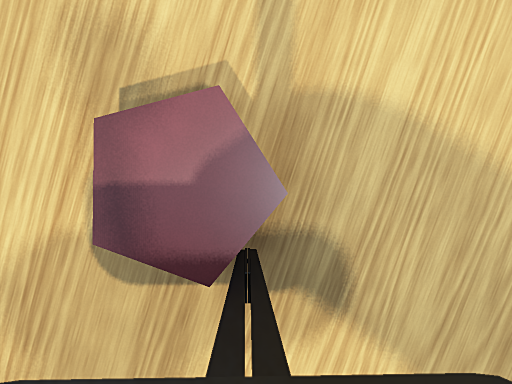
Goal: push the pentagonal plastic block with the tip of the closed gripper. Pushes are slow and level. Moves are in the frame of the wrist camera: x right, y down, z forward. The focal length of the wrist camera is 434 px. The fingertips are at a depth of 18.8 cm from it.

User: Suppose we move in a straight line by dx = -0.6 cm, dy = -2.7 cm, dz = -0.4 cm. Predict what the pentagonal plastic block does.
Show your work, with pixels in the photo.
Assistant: The push goes from (247, 262) to (232, 199).
In the photo, it goes mostly up.
The center of mass is at (186, 182).
The push's line passes right of the center of mass.
Pushing up, right of the center of mass, turns it counterclockwise.
Answer: It slides, and turns counterclockwise by about 20° (seen from above).
